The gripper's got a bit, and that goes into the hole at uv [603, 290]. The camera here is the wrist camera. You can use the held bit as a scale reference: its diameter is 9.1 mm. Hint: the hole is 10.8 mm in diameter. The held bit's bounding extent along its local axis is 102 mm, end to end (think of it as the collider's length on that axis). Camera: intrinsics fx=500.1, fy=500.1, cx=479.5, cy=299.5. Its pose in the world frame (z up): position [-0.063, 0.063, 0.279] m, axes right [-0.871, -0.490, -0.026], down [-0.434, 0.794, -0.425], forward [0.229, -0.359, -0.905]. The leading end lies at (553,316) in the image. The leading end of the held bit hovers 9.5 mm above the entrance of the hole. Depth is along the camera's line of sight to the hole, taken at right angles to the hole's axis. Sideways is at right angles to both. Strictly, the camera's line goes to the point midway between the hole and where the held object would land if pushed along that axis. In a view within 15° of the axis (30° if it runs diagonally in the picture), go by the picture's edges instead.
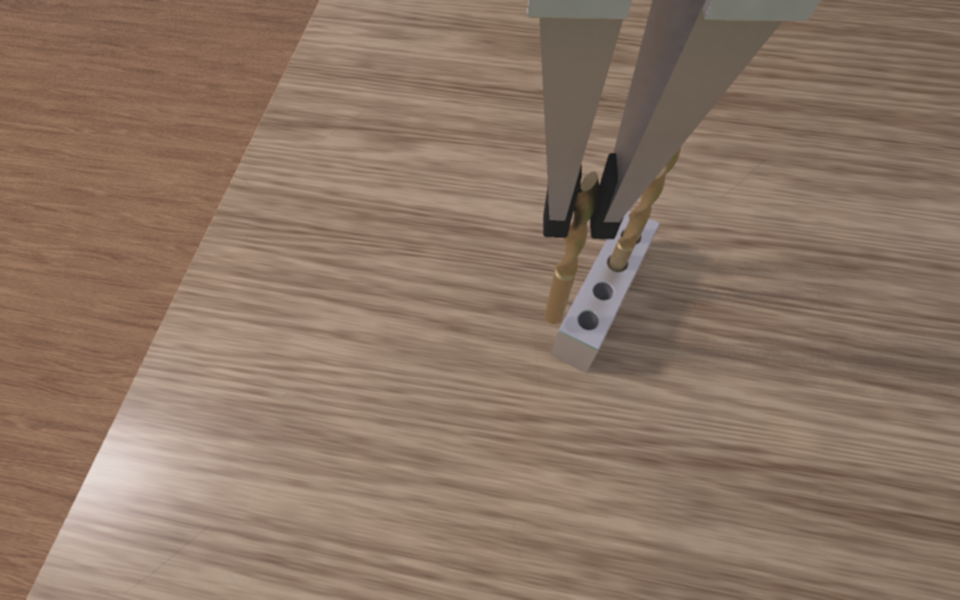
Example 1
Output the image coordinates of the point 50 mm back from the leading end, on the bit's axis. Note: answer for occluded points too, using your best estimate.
(567,265)

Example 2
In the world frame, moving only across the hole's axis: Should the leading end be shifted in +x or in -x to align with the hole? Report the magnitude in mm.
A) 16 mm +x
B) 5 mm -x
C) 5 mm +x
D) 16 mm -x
D

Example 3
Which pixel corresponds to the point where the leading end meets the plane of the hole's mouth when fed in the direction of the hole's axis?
(551,324)

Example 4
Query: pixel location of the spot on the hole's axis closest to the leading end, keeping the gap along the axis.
(607,282)

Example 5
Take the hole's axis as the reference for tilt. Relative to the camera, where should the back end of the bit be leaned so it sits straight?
Toward the camera

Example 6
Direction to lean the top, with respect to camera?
Toward the camera.

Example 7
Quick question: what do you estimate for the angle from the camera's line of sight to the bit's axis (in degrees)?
26°

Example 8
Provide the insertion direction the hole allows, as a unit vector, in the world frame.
[0.00, 0.00, -1.00]

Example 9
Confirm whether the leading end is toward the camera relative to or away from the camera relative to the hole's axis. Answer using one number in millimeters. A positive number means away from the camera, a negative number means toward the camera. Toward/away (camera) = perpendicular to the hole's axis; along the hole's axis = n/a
-28

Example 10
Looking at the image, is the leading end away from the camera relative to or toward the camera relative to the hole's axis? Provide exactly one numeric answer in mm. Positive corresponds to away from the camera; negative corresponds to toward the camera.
-28

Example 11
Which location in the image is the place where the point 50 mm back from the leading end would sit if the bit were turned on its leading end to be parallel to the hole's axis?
(566,268)

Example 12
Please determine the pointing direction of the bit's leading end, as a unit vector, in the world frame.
[-0.01, 0.03, -1.00]

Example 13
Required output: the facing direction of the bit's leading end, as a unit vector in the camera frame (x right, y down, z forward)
[0.02, 0.45, 0.89]

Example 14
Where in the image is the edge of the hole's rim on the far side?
(606,282)

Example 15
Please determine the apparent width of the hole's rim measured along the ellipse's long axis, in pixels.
21 px

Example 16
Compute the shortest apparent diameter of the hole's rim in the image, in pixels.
18 px

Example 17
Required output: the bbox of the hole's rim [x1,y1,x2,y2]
[593, 281, 613, 299]
